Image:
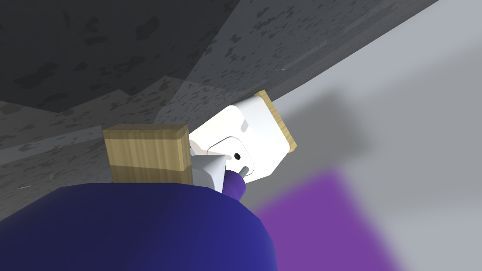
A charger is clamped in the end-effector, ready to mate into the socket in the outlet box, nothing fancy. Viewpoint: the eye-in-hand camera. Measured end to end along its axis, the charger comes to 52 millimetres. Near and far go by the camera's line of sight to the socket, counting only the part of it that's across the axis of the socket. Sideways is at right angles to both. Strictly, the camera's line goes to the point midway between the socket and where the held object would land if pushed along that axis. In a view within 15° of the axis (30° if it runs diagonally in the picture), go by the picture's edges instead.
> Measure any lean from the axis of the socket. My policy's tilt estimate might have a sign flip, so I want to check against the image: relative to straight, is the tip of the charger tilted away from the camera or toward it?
The tip is tilted away from the camera.

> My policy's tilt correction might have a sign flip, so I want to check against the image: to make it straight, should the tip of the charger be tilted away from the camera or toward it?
The tip should be tilted toward the camera.

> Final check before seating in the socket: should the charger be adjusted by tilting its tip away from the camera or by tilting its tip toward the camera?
It should be adjusted by tilting its tip 8.9° toward the camera.

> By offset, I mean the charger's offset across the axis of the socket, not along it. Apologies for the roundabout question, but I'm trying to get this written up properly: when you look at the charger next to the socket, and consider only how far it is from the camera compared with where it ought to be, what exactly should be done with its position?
Move it farther from the camera

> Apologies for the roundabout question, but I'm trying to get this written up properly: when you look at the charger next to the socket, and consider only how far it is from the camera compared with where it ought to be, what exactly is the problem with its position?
It's too close to the camera

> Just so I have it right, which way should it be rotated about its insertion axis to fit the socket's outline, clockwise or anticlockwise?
Anticlockwise
